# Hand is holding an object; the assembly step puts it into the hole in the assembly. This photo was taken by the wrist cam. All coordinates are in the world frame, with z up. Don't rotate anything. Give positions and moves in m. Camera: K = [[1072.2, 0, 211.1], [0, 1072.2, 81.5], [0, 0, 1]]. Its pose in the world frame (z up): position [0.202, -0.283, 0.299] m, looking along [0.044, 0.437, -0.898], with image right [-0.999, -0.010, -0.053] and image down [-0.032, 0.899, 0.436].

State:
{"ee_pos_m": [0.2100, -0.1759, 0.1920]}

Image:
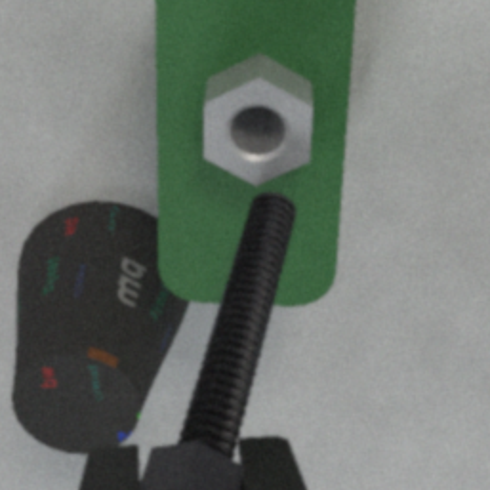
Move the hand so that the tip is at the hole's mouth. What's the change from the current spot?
[0.0031, -0.0132, -0.0012]
